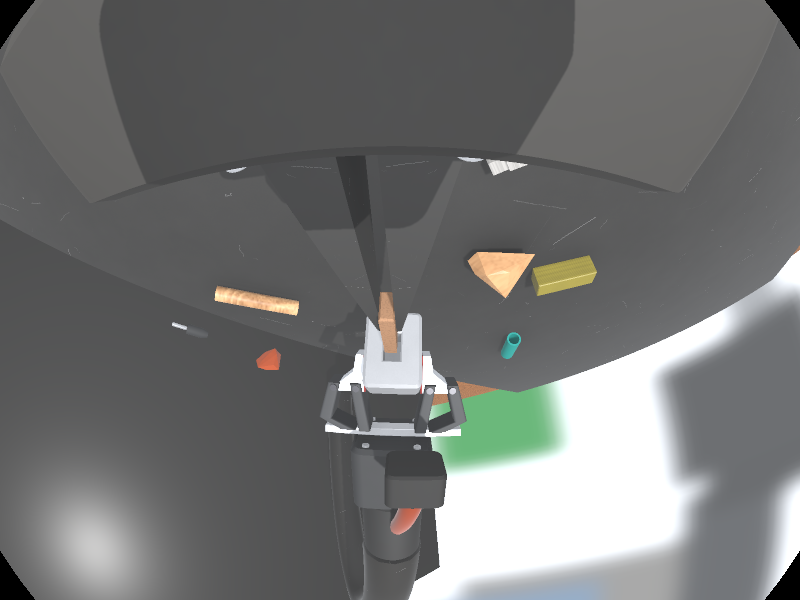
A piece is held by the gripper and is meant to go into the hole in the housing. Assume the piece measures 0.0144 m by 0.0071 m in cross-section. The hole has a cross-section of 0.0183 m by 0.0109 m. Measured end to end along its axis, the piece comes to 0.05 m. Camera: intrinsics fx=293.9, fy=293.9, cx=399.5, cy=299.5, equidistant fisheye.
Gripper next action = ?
It's lined up and straight, so guide it straight in.
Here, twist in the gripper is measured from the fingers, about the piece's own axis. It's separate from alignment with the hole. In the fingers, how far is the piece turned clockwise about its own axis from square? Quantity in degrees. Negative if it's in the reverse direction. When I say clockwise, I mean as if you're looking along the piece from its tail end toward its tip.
0
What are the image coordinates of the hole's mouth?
(392, 346)
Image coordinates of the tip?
(391, 341)
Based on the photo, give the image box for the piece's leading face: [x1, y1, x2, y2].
[386, 331, 396, 351]
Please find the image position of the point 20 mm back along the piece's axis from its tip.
(389, 329)
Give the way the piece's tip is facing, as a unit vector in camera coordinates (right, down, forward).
[0.01, 0.45, 0.89]
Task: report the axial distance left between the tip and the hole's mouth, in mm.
9
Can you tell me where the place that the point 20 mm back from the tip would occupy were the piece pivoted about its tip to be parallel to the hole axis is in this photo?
(389, 329)
